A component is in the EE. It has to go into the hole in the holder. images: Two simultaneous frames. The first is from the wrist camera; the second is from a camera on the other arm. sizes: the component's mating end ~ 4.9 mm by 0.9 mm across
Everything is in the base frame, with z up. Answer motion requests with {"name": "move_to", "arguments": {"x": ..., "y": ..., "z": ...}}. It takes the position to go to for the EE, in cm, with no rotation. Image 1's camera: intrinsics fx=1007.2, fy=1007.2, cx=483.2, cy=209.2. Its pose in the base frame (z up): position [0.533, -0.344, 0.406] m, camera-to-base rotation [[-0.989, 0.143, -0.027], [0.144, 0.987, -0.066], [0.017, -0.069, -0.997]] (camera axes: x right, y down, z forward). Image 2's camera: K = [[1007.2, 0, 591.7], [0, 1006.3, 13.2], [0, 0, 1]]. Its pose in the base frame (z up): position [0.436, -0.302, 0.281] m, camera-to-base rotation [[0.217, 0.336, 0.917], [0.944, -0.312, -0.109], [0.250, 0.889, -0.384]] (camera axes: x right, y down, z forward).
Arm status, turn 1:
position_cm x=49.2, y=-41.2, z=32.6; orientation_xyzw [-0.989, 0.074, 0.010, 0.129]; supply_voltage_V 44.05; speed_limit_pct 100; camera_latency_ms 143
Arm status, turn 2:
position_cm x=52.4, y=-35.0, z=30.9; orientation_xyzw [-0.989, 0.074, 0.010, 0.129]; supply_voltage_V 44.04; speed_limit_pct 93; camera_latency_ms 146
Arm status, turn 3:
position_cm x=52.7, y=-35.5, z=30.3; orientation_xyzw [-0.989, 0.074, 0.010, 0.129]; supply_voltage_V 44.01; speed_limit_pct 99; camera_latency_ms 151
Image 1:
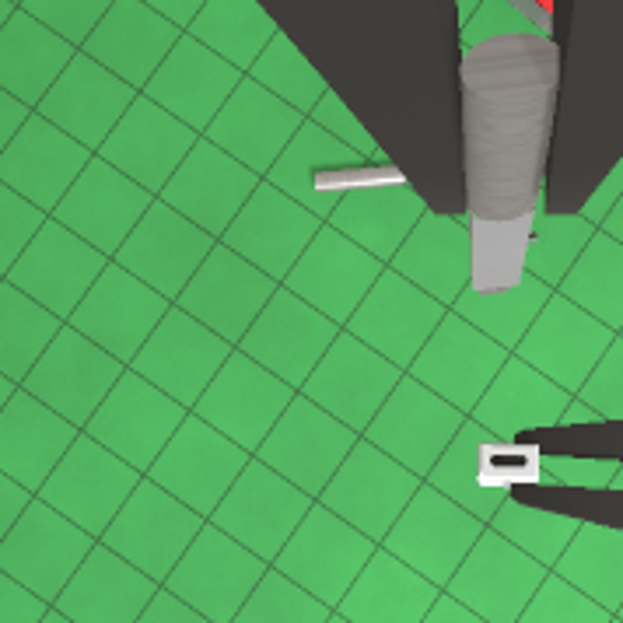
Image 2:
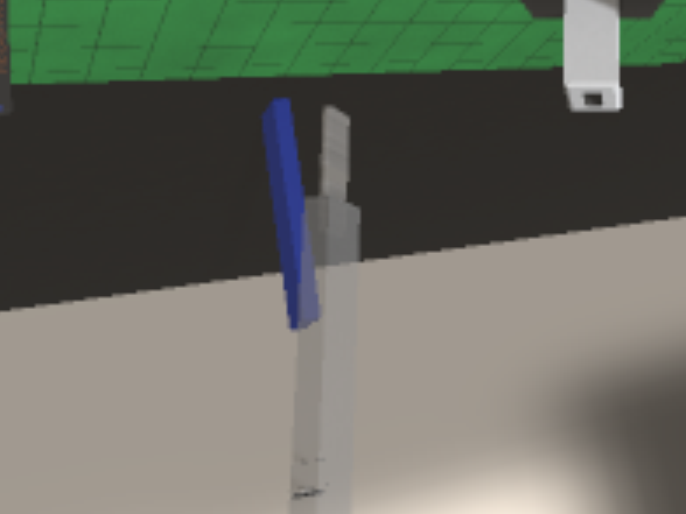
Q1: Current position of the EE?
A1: x=52.7, y=-35.5, z=30.3

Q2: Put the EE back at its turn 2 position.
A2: {"name": "move_to", "arguments": {"x": 52.4, "y": -35.0, "z": 30.9}}
